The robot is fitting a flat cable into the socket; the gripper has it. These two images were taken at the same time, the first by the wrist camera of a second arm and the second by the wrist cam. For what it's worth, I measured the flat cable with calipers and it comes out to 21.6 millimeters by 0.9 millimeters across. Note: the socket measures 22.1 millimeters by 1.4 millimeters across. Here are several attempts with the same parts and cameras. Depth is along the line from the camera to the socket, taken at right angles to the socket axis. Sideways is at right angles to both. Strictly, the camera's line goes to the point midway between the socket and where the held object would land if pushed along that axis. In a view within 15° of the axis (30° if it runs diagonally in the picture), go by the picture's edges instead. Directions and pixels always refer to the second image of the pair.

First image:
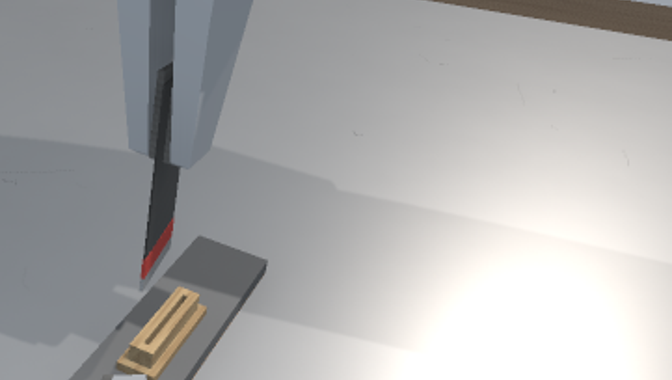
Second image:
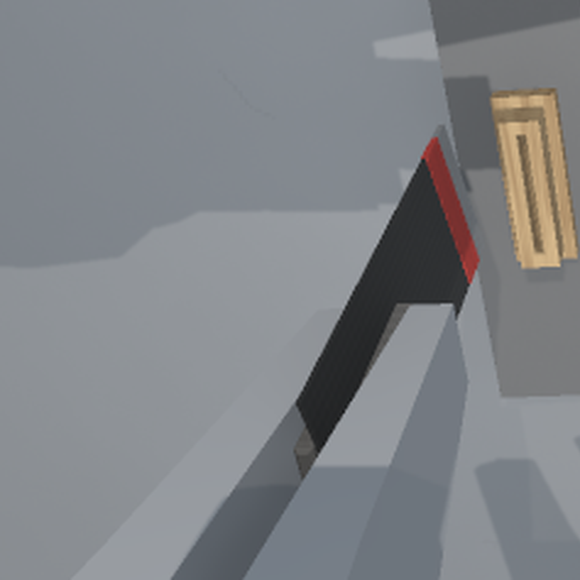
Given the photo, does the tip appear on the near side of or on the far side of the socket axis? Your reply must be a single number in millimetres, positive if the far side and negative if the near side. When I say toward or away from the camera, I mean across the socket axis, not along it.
-3.2
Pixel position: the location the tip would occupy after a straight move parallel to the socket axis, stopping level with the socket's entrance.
x=473, y=159

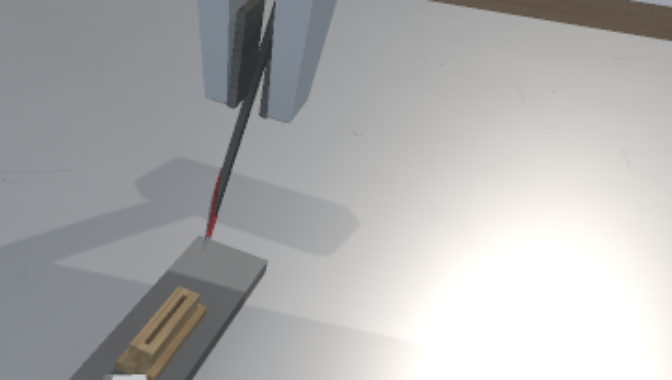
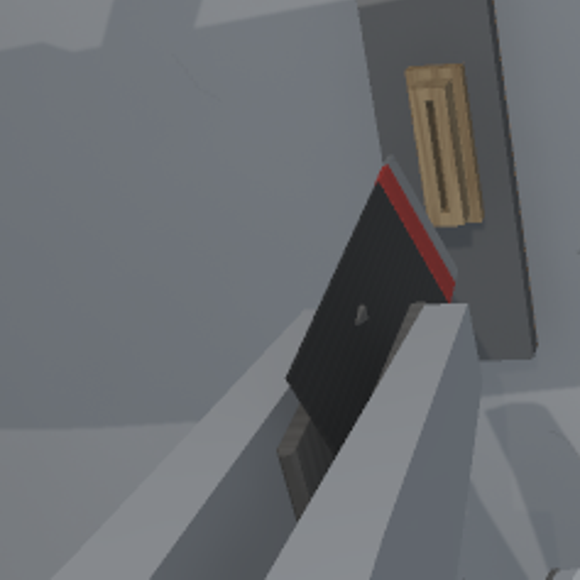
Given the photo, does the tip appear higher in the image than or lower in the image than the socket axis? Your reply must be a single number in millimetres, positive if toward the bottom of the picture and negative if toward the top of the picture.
-4.0
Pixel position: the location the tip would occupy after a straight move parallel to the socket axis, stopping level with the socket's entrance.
x=468, y=139
